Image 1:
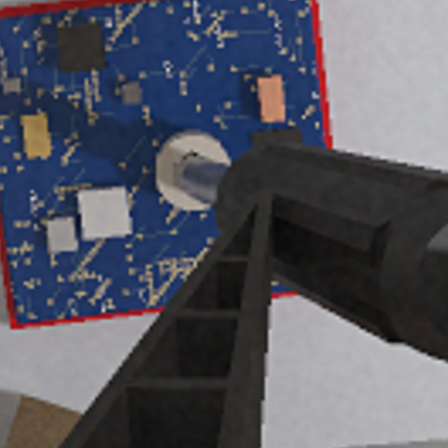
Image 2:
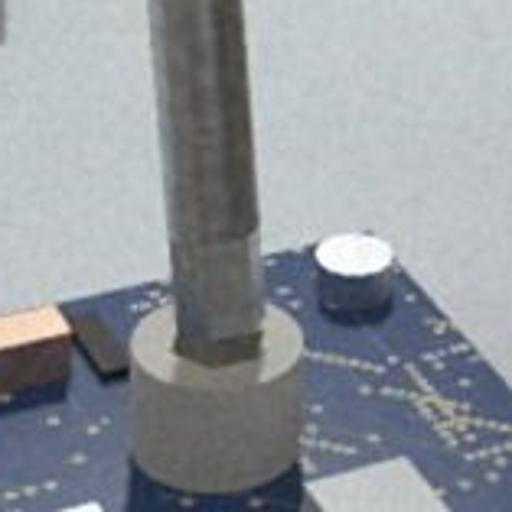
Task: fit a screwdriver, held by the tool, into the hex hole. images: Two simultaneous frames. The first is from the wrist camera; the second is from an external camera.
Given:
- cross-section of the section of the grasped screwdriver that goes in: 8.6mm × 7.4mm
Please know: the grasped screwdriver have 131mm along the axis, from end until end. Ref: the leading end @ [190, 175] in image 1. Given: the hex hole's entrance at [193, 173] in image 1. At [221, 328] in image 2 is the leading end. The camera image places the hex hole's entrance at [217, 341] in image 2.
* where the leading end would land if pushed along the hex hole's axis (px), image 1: [190, 174]
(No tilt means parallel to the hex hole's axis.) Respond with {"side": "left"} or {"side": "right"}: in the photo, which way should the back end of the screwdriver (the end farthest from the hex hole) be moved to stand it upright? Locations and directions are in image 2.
{"side": "right"}
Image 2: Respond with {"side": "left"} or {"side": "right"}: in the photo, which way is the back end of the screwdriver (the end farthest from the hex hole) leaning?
{"side": "left"}
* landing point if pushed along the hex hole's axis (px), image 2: [221, 345]
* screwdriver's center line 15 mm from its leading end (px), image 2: [209, 176]
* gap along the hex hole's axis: 2 mm
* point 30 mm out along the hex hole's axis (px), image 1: [198, 192]
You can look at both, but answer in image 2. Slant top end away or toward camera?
toward
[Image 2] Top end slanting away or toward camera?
away
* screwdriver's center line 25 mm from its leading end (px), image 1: [221, 186]
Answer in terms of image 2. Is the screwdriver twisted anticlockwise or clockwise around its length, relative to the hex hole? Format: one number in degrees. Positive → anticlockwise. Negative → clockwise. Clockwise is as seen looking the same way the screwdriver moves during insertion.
-6
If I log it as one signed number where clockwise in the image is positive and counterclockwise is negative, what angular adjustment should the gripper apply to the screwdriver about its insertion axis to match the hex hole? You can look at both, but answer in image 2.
-6°
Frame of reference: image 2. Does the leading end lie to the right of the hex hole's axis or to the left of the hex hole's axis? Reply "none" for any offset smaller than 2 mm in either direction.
none
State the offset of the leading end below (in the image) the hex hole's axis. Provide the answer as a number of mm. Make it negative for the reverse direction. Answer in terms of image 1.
0
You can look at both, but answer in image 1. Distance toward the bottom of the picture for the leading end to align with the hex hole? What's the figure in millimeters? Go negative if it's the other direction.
0
